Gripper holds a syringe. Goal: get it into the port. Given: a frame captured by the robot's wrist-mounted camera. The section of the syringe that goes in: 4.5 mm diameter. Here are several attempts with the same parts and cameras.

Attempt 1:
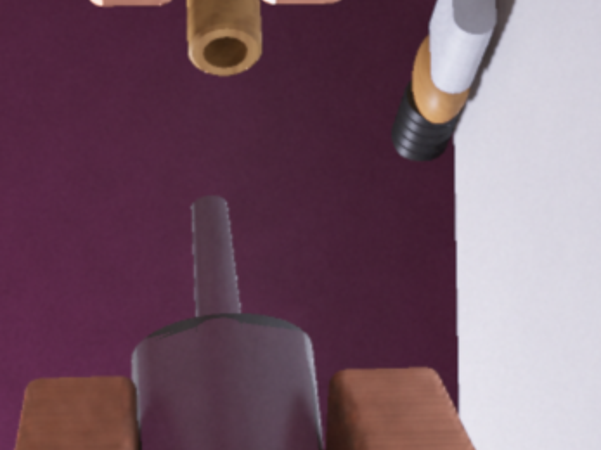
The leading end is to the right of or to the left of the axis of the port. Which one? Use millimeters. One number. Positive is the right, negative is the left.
-2.3

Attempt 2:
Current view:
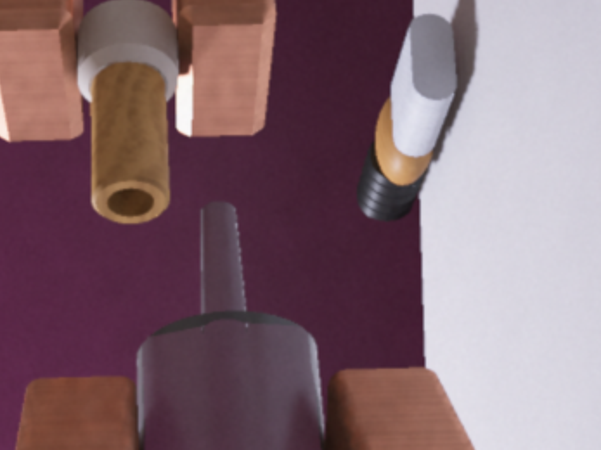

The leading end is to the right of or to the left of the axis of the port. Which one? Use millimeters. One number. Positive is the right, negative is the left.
+9.0

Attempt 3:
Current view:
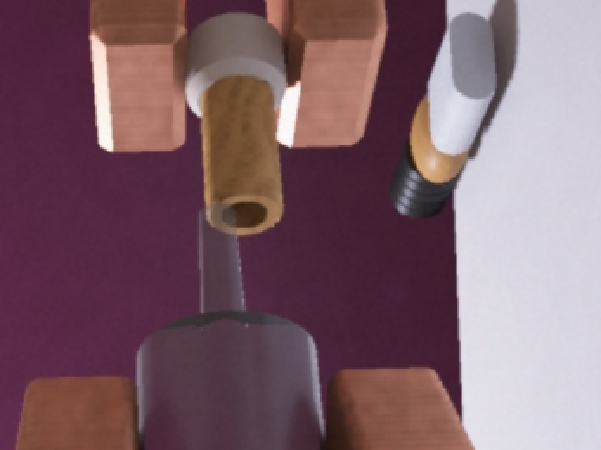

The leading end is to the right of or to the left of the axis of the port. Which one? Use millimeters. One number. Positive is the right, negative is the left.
-2.9

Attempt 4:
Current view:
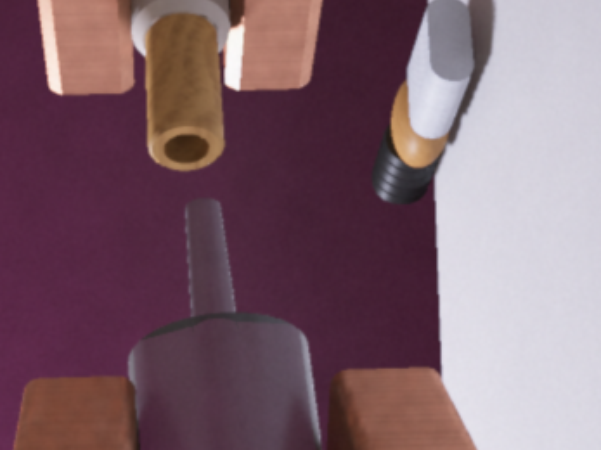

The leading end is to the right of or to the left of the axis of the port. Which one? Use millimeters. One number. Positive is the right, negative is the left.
+1.4

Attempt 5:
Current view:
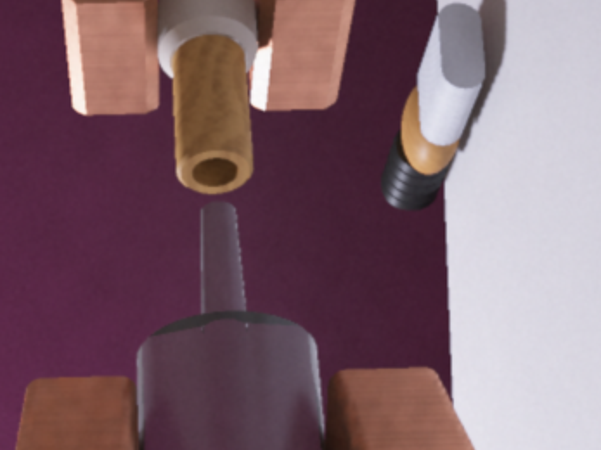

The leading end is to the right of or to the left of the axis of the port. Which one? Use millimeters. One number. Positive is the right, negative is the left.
+0.1

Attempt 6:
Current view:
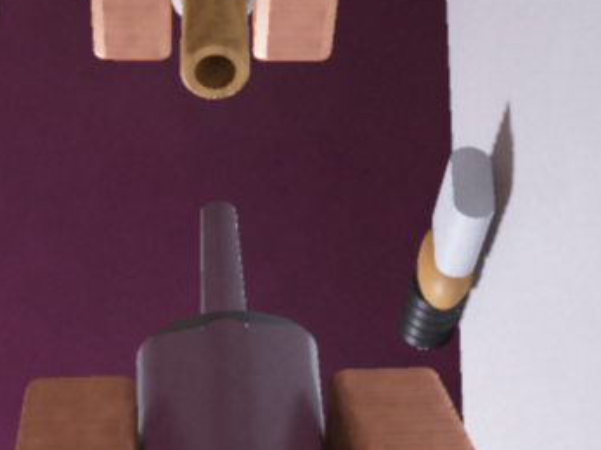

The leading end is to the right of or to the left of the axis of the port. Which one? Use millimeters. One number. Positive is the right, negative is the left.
+0.2

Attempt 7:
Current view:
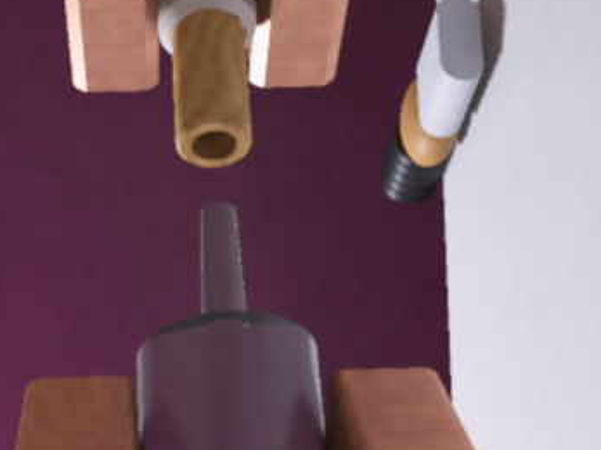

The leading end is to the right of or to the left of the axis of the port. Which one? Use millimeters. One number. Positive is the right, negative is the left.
0.0

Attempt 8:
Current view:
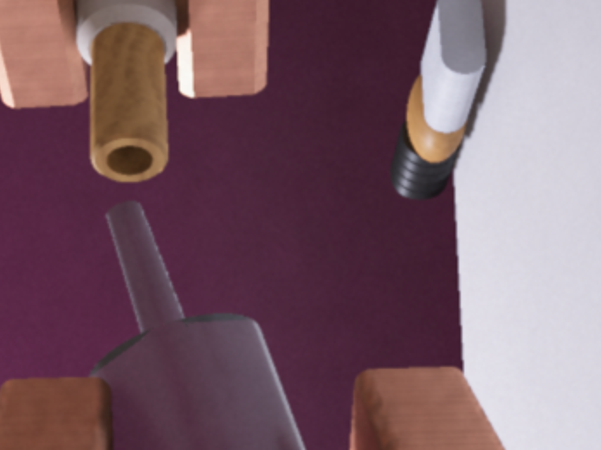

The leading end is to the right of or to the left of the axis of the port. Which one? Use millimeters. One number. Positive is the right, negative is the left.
-0.7
